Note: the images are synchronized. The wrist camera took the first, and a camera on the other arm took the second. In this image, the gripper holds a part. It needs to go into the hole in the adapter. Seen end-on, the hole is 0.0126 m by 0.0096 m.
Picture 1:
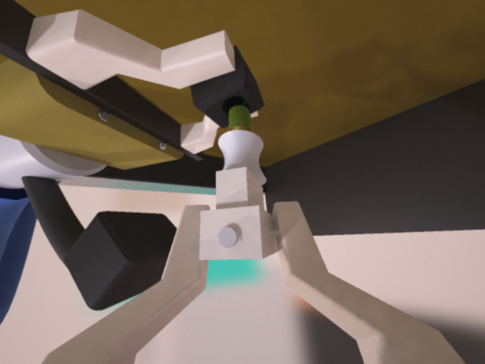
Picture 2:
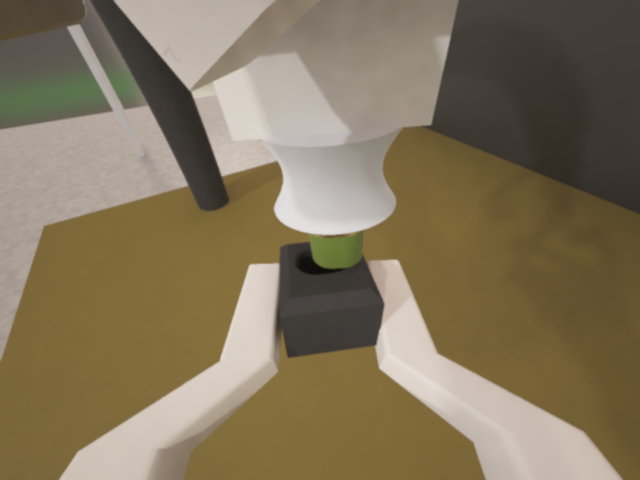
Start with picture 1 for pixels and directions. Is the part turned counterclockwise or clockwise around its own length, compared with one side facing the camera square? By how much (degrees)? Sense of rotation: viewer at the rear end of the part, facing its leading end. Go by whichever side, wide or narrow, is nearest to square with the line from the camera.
16.3° counterclockwise
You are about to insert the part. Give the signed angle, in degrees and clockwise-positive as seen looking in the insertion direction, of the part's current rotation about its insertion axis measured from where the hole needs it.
+9.3°
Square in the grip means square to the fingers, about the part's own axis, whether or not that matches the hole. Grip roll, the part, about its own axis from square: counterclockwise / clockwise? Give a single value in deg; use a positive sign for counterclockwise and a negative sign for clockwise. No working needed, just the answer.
18.5
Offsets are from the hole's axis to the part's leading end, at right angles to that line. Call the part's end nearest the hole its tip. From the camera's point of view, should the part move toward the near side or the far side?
Toward the near side.
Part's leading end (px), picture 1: (240, 114)
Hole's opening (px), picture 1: (236, 107)
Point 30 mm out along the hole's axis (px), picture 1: (254, 173)
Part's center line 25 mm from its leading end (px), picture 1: (242, 168)
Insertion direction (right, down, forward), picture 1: [-0.23, -0.92, 0.31]
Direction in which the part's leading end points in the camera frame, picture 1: [-0.04, -0.95, 0.30]
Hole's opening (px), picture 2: (322, 258)
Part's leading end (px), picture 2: (337, 254)
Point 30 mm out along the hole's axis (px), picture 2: (316, 117)
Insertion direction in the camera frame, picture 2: [0.04, 0.82, 0.57]
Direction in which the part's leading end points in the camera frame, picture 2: [0.09, 0.70, 0.71]
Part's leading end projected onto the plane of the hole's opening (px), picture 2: (337, 257)
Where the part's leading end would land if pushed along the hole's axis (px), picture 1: (239, 112)
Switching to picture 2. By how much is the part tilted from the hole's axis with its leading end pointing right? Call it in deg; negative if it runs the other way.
2.8
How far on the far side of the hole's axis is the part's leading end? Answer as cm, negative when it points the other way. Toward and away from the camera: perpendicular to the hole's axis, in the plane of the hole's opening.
0.0
